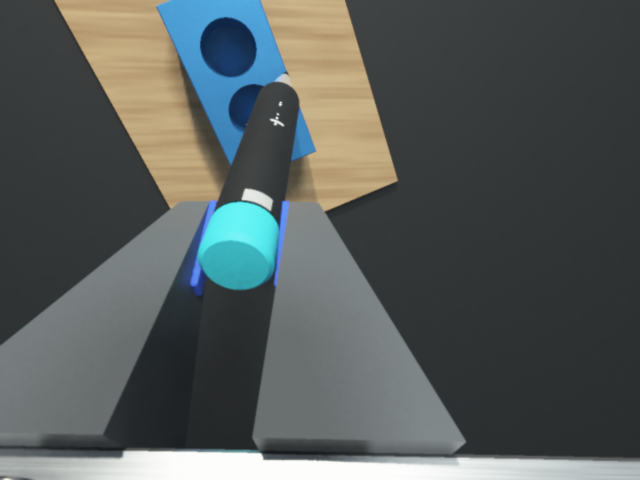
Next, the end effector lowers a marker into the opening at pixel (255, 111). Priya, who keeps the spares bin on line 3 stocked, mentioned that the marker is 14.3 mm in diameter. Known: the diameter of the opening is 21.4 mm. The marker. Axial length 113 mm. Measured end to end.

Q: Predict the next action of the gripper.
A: Tilt the marker's tail end 11° to the right and 17° toward the top of the picture, pivoting on its leading end. Move the marker 12.9 mm to the left and 14.7 mm toward the bottom of the picture. Then push it straight in.

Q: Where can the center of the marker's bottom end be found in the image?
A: [286, 73]

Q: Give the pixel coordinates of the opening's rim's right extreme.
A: [281, 111]

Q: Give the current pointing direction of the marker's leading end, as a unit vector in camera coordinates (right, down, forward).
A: [0.02, -0.62, 0.78]

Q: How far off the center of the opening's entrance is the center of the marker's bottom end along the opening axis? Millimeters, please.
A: Hard to tell when looking along the axis: probably 0 to 13 mm. A side view would settle it.

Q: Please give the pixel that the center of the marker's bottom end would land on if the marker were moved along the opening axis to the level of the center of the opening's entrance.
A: [285, 73]

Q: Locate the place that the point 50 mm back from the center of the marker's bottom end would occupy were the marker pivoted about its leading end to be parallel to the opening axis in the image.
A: [305, 74]
